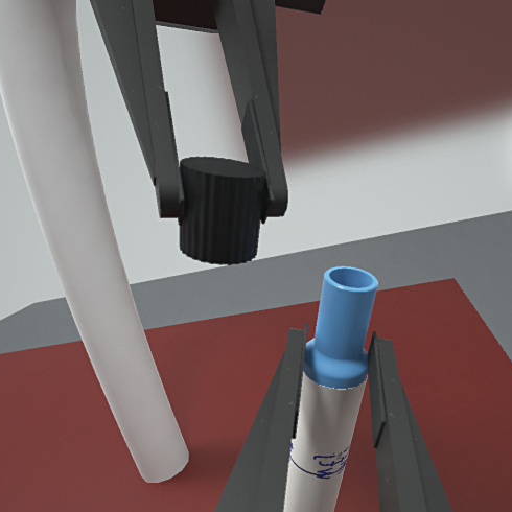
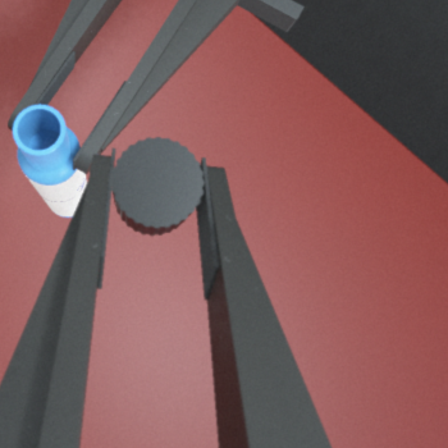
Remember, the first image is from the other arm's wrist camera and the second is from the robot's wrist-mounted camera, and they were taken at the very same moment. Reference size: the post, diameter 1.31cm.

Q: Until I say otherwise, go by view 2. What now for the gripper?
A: Swing the held part's rear end 3° to the right, pivoting on its leading end. Shift the held part 27.6 mm to the left and 17.0 mm toward the top of the picture. Then push it straight on.
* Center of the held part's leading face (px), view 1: [218, 249]
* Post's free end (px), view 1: [351, 277]
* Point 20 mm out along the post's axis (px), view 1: [367, 194]
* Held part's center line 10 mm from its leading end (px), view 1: [221, 208]
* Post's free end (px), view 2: [39, 129]
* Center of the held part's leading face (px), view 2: [152, 196]
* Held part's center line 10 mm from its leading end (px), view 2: [155, 189]
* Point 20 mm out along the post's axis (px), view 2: [27, 102]
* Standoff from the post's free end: 2.6 mm
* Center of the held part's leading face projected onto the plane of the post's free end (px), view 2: [151, 198]
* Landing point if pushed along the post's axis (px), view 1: [218, 259]

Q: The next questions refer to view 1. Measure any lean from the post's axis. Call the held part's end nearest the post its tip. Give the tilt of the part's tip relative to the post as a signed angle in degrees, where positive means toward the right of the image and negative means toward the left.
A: -3°

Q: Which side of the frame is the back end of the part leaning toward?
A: Right

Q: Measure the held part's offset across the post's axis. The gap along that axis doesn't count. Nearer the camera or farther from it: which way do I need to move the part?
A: Nearer the camera.

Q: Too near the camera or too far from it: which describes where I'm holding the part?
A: Too far from it.
